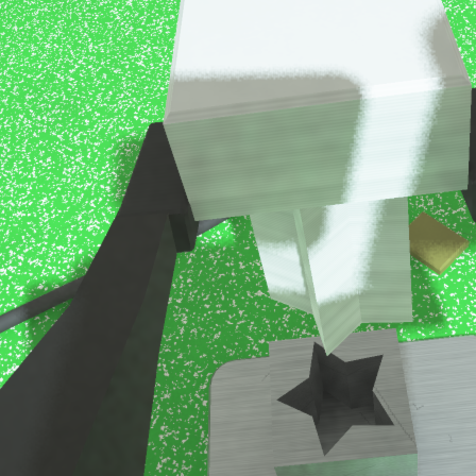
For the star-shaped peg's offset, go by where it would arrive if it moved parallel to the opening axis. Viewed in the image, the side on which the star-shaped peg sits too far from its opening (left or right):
Right

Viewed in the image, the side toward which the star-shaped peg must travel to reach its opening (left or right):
Left

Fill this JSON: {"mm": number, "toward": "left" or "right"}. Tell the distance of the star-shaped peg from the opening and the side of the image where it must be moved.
{"mm": 4.4, "toward": "left"}

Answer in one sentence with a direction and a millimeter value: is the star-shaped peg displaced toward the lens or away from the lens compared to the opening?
It is displaced 0.8 mm away from the lens.

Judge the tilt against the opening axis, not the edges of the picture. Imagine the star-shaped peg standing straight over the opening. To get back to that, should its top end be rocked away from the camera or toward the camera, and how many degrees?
Toward the camera, 4.7 degrees.

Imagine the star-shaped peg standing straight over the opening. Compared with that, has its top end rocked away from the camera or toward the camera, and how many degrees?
Away from the camera, 4.7 degrees.

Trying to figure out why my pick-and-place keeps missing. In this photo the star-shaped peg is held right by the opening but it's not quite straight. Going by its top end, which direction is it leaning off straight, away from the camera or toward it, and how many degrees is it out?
Away from the camera, 4.7°
